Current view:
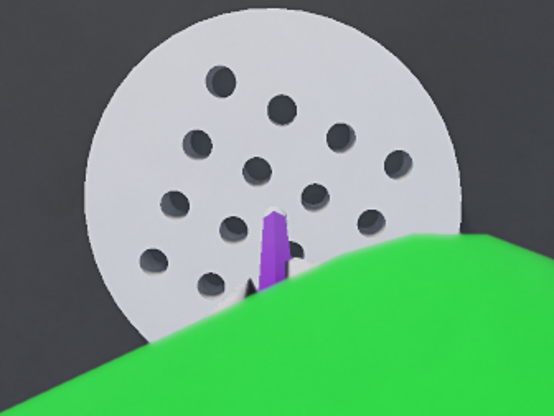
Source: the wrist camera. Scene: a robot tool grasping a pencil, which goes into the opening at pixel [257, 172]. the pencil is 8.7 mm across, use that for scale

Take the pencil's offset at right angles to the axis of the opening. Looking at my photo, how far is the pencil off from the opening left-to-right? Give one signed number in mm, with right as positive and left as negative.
+7 mm
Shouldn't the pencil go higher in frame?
Yes
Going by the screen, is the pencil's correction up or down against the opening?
The correction is up on the screen.
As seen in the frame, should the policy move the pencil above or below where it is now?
Above
